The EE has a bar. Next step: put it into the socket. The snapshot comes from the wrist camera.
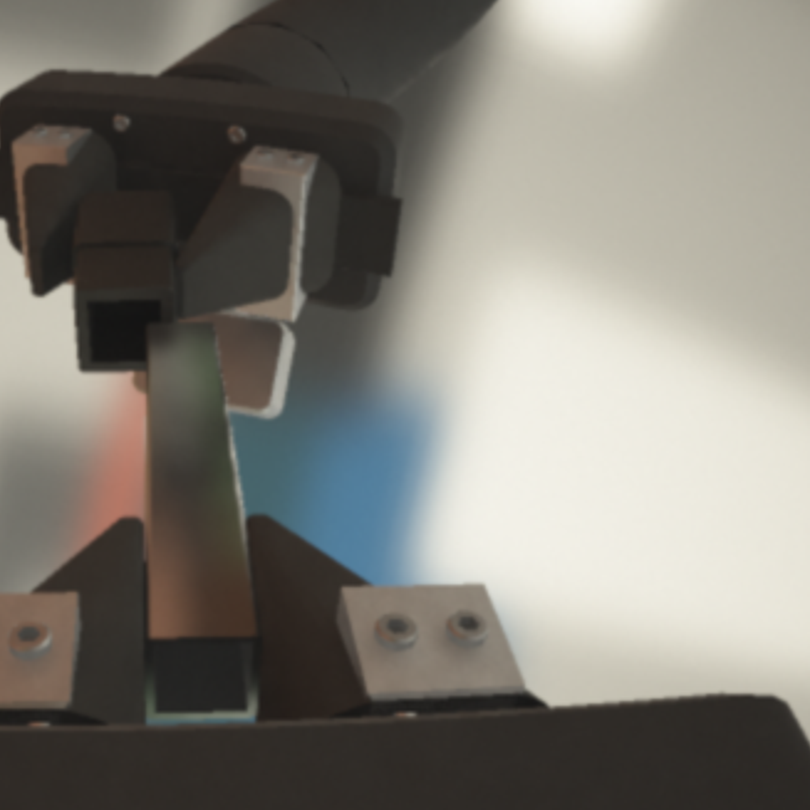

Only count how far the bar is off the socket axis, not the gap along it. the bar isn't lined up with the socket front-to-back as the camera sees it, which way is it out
back, away from the camera
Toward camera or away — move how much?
3 mm toward the camera.
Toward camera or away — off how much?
3 mm away from the camera.
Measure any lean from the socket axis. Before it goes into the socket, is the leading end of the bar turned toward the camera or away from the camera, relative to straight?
away
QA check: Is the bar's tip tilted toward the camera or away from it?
The tip is tilted 8.2° away from the camera.
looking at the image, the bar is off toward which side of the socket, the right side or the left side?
the right side
